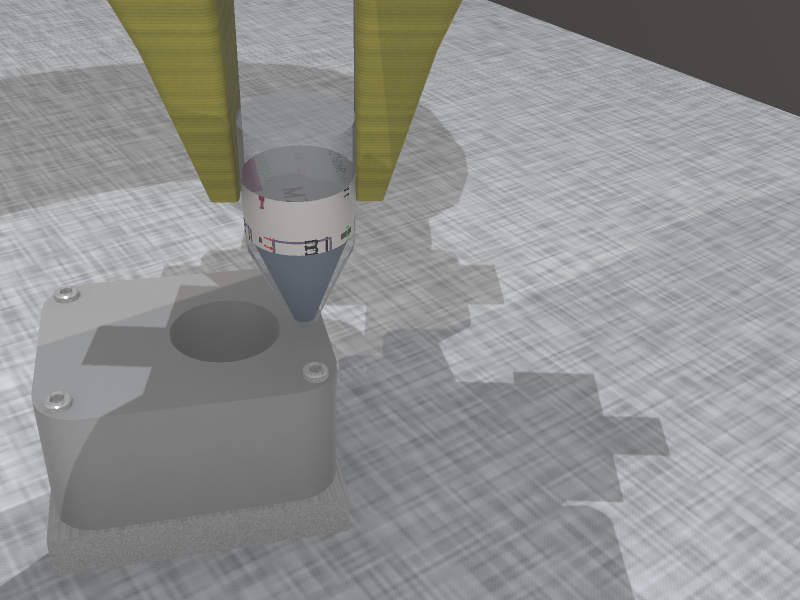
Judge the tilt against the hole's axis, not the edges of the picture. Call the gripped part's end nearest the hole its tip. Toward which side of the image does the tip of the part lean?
Right
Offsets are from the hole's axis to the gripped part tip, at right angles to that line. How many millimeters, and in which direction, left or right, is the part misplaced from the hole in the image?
18 mm, right
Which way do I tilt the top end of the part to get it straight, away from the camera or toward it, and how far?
Away from the camera, 4.2 degrees
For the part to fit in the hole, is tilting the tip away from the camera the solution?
No
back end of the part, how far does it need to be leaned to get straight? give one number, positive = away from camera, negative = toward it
+4.2°
